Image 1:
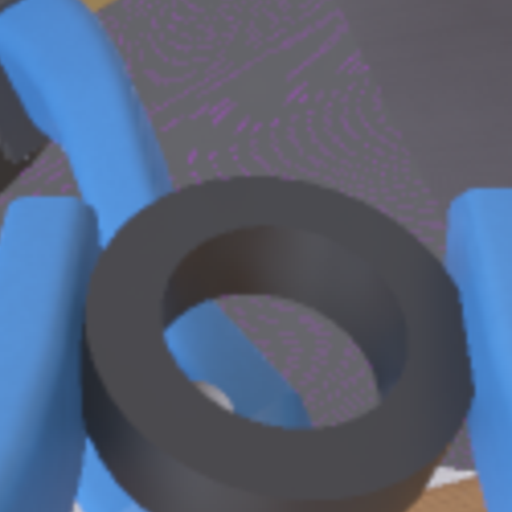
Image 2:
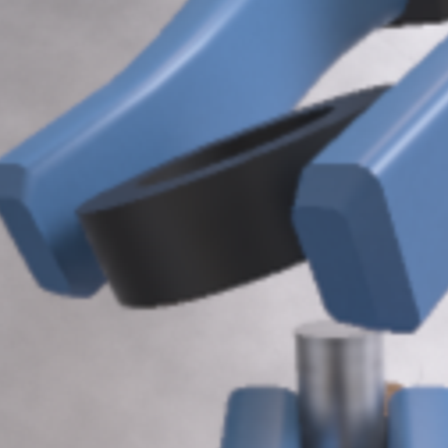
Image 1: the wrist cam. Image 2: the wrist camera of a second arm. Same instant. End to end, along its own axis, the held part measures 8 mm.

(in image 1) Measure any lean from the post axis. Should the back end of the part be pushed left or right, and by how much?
Left, 14°
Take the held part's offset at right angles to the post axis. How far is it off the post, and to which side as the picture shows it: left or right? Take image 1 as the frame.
6.2 mm to the right
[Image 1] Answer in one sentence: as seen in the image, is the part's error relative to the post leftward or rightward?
Its error is rightward.
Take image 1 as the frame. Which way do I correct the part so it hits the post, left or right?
left
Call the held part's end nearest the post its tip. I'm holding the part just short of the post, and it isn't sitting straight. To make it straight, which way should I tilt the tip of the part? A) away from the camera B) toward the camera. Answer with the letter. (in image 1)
A
